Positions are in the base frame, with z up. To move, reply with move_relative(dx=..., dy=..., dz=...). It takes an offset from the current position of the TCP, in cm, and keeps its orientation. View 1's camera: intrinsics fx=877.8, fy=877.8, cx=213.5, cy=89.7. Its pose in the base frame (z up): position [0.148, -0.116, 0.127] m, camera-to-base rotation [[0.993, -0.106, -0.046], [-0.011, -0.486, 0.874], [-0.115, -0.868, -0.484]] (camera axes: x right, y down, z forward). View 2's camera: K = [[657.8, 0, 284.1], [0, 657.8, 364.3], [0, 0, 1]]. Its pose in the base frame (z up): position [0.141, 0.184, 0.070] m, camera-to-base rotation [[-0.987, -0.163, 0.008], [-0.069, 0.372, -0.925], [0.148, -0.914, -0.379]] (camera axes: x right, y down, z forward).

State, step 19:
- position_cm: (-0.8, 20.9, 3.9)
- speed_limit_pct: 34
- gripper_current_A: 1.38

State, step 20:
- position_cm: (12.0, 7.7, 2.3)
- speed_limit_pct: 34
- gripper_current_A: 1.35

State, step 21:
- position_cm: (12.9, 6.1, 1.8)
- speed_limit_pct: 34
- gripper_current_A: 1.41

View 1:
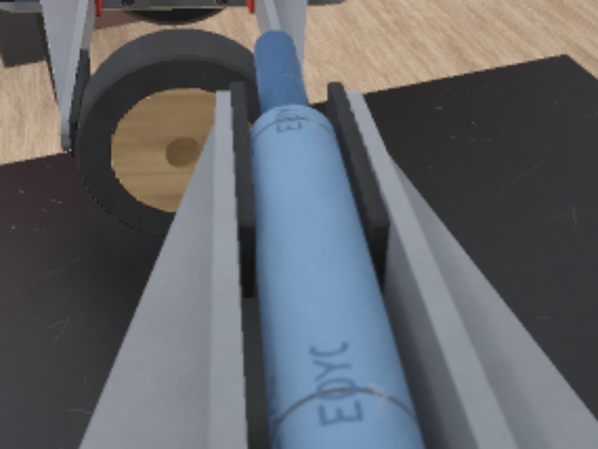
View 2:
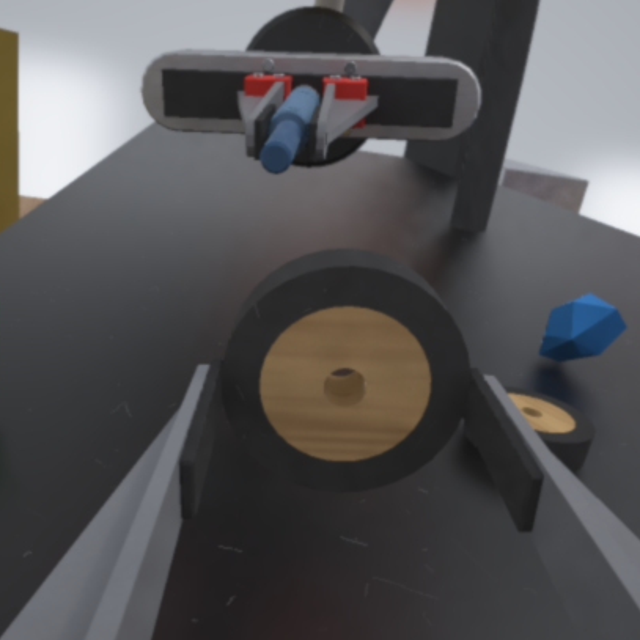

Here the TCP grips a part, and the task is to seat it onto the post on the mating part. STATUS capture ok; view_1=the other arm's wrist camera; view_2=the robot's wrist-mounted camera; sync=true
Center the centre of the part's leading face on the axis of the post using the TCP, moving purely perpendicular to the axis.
move_relative(dx=2.2, dy=0.3, dz=3.4)
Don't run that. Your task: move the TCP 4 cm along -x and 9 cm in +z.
move_relative(dx=-4.0, dy=0.0, dz=9.0)
